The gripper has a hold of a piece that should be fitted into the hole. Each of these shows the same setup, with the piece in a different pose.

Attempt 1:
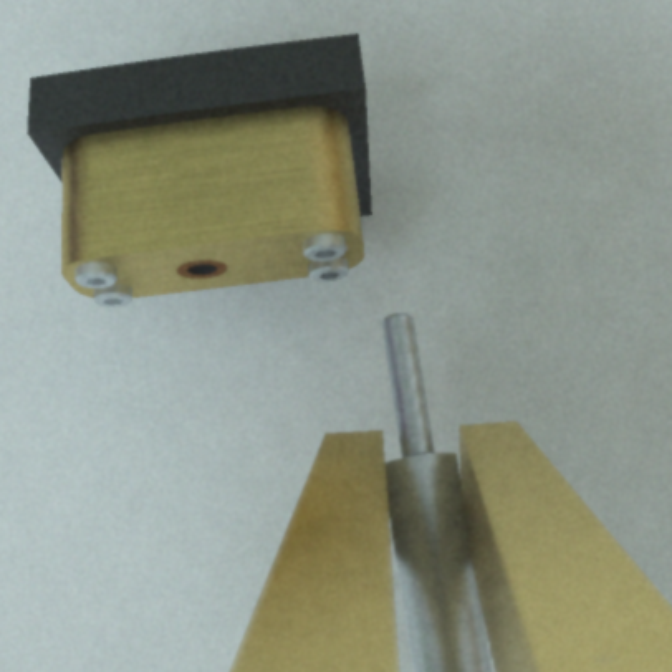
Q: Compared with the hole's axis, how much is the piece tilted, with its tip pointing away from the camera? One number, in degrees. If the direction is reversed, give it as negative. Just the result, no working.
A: -1

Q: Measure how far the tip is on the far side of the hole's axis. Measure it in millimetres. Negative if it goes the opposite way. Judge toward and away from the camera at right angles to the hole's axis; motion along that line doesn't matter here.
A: -17

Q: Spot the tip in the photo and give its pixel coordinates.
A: (396, 316)

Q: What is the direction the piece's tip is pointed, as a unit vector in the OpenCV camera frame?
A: [-0.16, -0.91, 0.38]

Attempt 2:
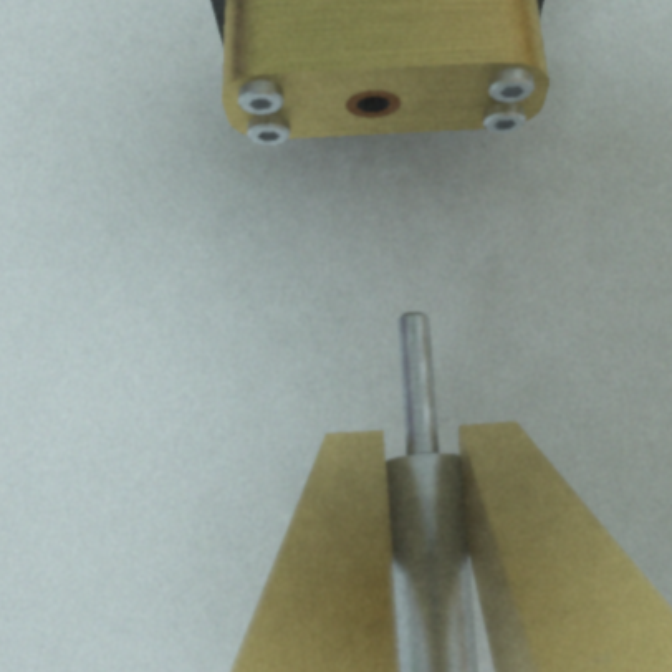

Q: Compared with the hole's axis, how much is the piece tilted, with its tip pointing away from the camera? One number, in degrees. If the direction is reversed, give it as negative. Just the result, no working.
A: 0

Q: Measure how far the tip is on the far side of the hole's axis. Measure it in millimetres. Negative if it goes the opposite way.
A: +1

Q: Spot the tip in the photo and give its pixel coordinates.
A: (412, 315)

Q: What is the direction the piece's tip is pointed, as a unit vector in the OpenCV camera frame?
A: [-0.07, -0.91, 0.40]

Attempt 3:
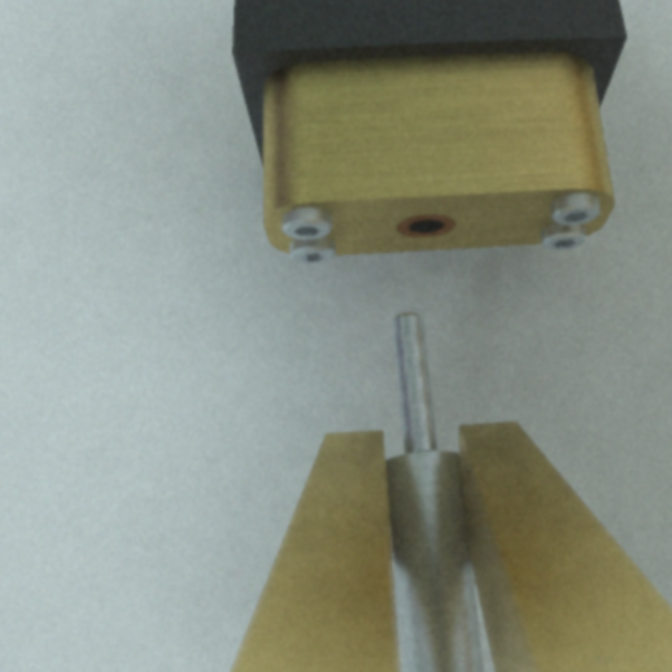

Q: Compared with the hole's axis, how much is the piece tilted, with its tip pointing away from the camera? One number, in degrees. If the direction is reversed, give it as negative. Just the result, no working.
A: +2

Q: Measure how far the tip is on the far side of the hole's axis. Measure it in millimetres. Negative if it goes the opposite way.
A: +2

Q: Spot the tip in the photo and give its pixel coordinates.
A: (406, 316)

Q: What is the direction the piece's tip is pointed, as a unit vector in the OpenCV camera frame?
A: [-0.10, -0.90, 0.42]

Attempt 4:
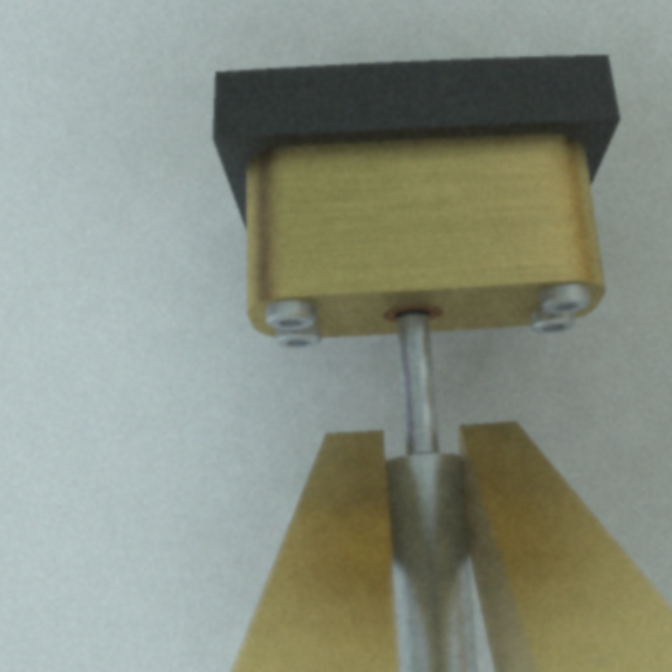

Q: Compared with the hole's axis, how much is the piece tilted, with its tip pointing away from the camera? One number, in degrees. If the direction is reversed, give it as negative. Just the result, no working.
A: 0

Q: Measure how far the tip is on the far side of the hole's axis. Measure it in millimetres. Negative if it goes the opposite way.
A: 0

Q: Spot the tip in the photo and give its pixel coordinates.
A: (412, 315)

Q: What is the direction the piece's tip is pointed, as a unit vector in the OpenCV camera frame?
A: [-0.07, -0.91, 0.40]

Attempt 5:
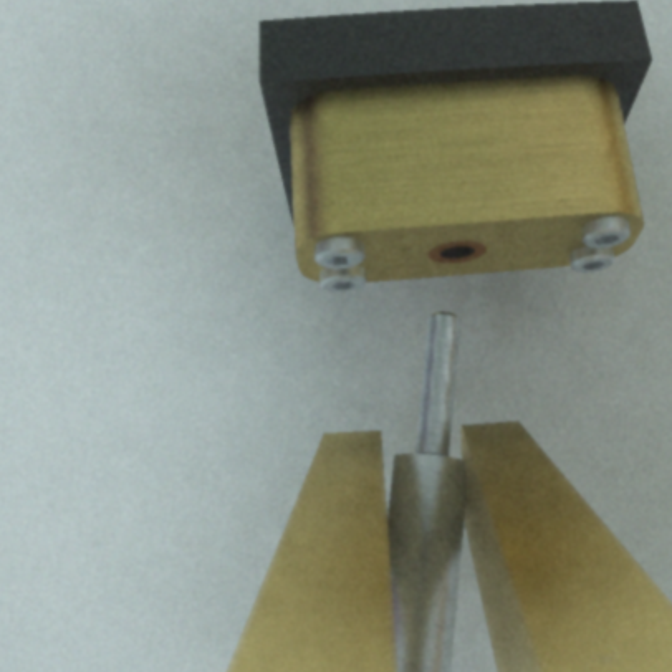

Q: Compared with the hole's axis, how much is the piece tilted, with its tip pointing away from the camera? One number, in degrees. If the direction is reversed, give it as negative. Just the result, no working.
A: -1

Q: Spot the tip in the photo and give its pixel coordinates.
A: (445, 314)

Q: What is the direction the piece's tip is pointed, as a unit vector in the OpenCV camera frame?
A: [0.09, -0.92, 0.38]

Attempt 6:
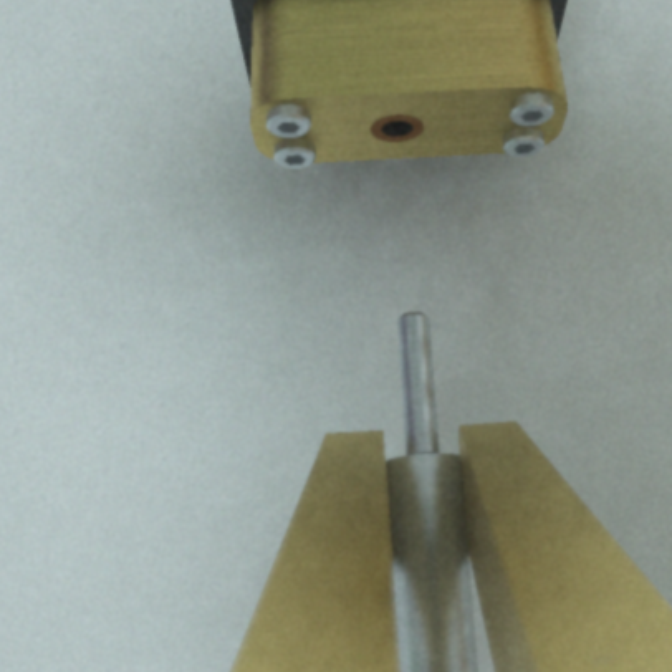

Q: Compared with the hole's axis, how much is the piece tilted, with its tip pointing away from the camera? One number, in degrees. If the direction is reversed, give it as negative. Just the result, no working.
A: -2

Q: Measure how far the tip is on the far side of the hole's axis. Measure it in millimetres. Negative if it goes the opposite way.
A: -3

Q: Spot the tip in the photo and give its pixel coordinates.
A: (412, 315)

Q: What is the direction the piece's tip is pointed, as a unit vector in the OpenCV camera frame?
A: [-0.07, -0.91, 0.40]

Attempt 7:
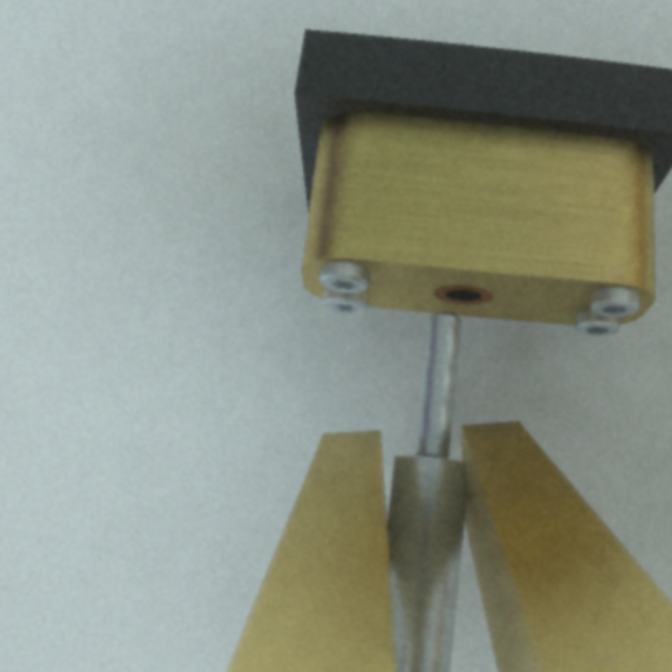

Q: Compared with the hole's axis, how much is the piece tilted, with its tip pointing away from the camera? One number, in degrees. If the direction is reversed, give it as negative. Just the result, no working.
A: -3

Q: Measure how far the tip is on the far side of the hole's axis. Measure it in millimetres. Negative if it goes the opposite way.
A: -1

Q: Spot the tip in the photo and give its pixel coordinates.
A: (445, 314)

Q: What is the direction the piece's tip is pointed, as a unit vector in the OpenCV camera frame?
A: [0.09, -0.93, 0.35]

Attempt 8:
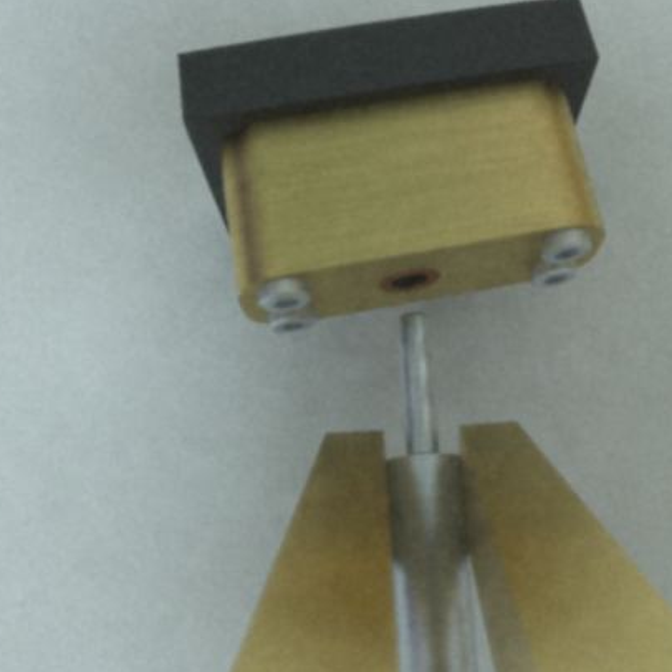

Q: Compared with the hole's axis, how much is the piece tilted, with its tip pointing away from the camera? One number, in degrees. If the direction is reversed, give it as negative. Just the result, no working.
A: 0

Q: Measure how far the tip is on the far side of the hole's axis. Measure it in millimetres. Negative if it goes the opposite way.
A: +6

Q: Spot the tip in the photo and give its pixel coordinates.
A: (412, 315)

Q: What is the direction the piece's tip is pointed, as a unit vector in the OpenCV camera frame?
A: [-0.07, -0.91, 0.40]
